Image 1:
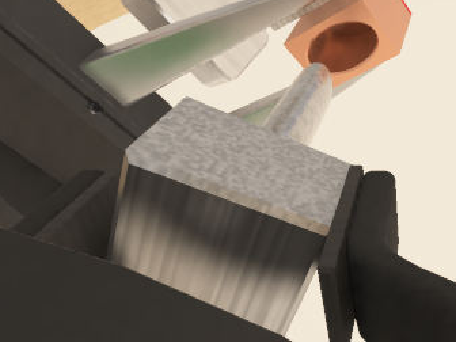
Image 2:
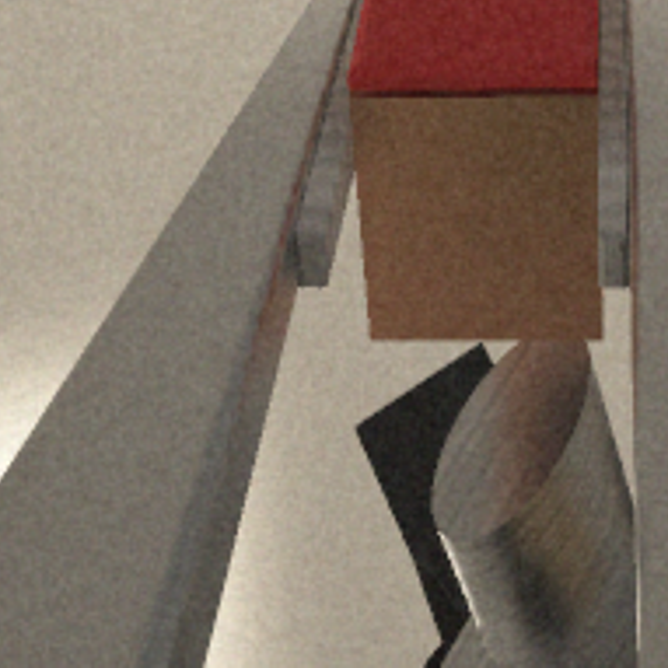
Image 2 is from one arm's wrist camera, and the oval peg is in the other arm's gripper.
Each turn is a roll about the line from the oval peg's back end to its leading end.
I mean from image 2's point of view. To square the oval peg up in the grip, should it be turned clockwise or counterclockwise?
clockwise
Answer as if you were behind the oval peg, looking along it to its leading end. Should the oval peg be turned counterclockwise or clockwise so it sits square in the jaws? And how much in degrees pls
26 deg counterclockwise
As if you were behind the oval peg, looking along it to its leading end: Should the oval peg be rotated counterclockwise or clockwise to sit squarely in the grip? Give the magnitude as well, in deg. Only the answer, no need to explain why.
26 deg counterclockwise
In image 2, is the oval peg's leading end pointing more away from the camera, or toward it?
toward
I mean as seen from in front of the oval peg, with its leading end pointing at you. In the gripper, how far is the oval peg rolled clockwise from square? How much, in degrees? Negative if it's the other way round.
-26
